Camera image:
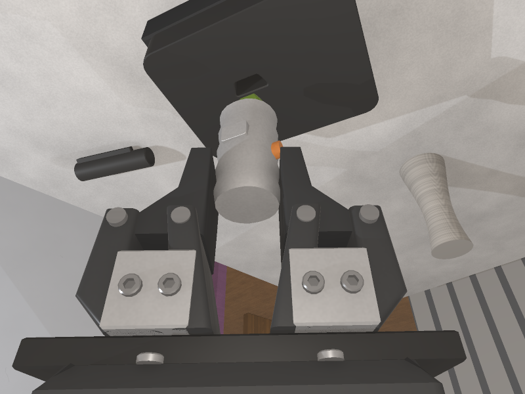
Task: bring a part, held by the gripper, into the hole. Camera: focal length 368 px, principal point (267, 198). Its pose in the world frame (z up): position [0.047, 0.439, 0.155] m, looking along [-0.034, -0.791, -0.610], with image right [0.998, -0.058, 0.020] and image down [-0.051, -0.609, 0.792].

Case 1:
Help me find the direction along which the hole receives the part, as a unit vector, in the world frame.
[0.00, 0.00, -1.00]
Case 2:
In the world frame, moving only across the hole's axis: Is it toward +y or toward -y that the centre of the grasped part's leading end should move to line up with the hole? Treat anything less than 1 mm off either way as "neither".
-y
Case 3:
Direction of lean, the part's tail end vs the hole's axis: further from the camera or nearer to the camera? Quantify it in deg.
further, 0.1°
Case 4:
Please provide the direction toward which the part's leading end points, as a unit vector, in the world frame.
[0.00, 0.00, -1.00]
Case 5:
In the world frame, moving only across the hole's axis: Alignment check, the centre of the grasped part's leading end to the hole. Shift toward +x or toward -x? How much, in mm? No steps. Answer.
-x, 0.3 mm
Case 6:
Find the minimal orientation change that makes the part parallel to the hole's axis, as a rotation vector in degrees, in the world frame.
[0, 0, 0]
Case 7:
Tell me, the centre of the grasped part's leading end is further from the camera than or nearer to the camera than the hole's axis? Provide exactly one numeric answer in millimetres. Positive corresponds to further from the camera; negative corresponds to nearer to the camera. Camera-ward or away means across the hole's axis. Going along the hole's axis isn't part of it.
-2.3
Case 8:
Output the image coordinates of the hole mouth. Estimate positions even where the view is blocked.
(249, 85)
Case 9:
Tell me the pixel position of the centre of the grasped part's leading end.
(249, 99)
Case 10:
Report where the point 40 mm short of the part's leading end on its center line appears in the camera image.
(247, 182)
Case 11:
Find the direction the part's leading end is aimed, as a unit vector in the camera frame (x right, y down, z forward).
[-0.02, -0.79, 0.61]
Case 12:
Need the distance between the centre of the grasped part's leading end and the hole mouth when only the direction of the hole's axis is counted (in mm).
12.3 mm
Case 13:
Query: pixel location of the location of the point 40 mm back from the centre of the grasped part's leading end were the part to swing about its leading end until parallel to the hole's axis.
(247, 182)
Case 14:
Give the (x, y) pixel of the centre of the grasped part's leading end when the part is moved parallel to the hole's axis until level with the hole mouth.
(249, 79)
